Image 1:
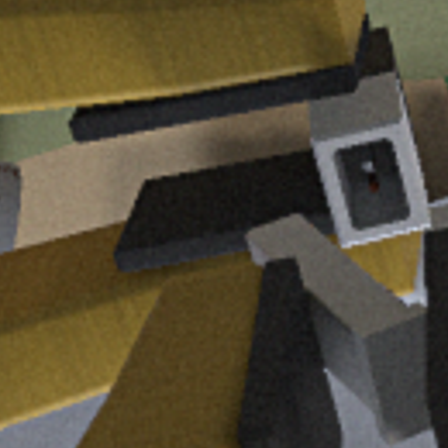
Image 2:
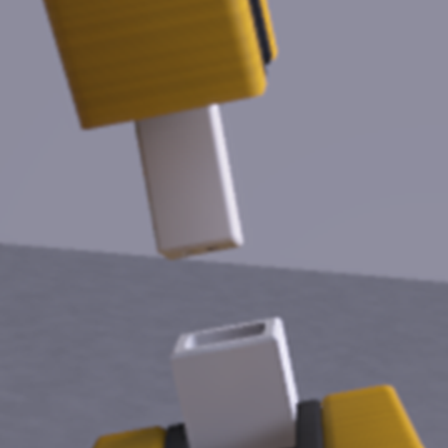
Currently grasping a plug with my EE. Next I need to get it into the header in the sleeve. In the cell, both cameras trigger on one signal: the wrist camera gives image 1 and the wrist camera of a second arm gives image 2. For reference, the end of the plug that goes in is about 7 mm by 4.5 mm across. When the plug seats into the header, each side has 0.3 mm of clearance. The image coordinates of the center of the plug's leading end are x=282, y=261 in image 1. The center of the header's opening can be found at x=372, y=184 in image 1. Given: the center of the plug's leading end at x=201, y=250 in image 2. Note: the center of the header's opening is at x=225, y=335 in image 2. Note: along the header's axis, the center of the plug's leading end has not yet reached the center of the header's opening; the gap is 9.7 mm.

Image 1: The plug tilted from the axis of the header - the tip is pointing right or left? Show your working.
Tip at x=282, y=261
20 mm back along its center line: x=381, y=353
If it were straight, that would be at x=285, y=386
The difference has a component of 98.9 px right
At about 14.68 px/mm, that's 98.9 / 14.68 = 6.7 mm
Its rear end leans asin(6.7 / 20) = 20° that way, so its tip points left
Final answer: left
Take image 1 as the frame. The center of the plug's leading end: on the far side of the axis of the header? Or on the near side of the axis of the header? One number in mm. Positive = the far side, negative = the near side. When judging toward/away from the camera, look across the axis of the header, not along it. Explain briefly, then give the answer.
Image 1: tip at x=282, y=261, header at x=372, y=184
Image 2: tip at x=201, y=250, header at x=225, y=335
Let g be the gap along the axis, d the offset away from image 1's camera, and s the offset to the right in image 1
s ≈ -7.5 mm
In image 1 it looks 5.1 mm out along the axis: 0.4 g + 0.92 d + 0.05 s = 5.1
In image 2 it looks 7.7 mm out along the axis: 0.97 g - 0.07 d + 0.22 s = 7.7
Solving: g = 9.8 mm, d = 1.7 mm
Final answer: +1.7
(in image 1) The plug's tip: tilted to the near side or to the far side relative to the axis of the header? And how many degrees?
far side, 4°
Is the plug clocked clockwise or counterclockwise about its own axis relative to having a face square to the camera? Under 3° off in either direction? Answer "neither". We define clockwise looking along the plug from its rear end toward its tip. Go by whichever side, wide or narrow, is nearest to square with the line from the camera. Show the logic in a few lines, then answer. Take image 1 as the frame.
Across its tip, its midline runs from x=255, y=271 to x=309, y=251
Square to the camera, that would run from x=262, y=282 to x=302, y=240
So it's rolled about 29° clockwise
Final answer: clockwise
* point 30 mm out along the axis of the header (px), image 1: x=393, y=357
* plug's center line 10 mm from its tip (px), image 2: x=180, y=139
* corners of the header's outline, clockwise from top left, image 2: x=189, y=335, x=266, y=321, x=263, y=334, x=184, y=349
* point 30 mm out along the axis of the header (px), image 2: x=155, y=12
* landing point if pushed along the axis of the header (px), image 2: x=224, y=355
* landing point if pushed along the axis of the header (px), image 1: x=281, y=210
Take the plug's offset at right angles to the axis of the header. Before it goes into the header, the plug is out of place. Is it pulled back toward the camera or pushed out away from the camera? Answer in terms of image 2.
Pulled back
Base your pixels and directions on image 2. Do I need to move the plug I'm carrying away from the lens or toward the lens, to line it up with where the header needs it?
I need to move it away from the lens.
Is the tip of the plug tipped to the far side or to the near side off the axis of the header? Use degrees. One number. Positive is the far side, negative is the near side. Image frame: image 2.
-20
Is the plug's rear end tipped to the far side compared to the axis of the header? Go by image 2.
yes
